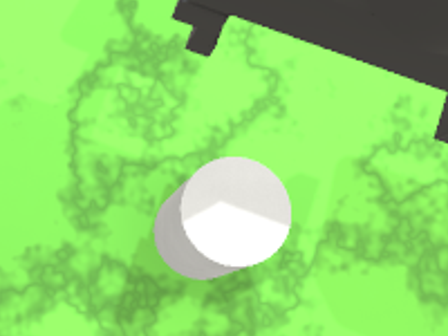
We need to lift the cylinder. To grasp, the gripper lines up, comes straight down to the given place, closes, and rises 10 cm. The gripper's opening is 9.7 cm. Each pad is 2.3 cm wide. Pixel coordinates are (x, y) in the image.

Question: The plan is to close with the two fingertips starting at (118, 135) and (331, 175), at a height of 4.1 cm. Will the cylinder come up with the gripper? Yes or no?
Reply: No
